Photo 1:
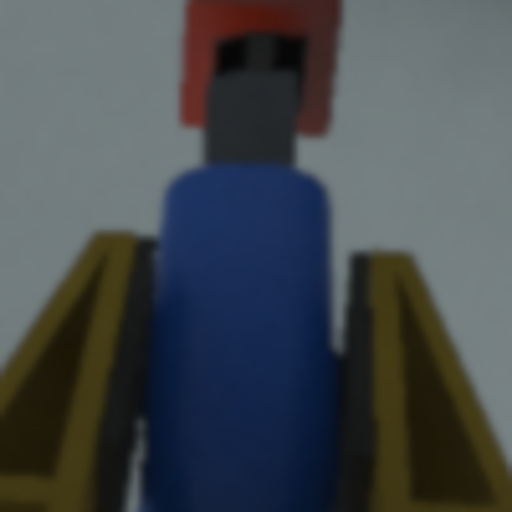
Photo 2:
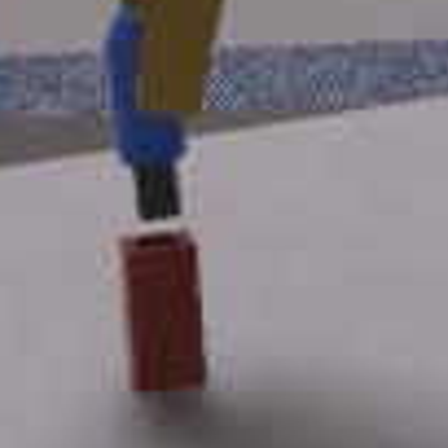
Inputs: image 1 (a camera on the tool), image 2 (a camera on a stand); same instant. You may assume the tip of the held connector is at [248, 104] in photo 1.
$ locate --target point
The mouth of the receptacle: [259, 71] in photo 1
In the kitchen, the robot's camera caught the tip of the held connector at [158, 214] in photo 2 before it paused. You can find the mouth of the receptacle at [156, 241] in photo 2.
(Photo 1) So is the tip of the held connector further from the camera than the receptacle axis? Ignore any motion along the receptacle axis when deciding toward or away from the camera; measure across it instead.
no
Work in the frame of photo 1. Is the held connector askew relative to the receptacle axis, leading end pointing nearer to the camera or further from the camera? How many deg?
nearer, 3 degrees
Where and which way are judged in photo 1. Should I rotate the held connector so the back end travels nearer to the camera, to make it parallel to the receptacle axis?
yes
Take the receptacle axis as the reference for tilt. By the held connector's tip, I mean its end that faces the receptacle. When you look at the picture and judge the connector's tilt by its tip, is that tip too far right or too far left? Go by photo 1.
The tip is too far left.
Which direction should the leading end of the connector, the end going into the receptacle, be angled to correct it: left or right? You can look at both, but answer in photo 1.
right
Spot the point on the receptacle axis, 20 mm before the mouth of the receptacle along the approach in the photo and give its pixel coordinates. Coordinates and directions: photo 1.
[242, 250]
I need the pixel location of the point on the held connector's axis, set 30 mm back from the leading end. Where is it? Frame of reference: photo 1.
[239, 434]
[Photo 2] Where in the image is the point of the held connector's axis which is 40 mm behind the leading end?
[135, 18]
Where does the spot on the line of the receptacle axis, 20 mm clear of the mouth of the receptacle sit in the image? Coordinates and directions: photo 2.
[149, 142]
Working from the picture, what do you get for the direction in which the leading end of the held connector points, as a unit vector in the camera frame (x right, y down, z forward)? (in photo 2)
[0.09, 0.97, 0.21]
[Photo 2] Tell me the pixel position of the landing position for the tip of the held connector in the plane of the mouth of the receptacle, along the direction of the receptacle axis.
[160, 240]
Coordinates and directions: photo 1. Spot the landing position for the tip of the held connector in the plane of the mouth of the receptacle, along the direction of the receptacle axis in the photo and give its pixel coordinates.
[253, 62]
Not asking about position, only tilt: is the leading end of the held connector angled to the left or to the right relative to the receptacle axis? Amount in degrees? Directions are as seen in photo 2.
right, 2 degrees
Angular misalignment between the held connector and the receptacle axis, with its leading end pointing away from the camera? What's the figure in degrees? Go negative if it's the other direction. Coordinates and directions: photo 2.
+3
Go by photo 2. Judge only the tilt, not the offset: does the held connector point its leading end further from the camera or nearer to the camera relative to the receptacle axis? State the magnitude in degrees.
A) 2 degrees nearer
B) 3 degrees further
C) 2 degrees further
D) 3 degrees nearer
B
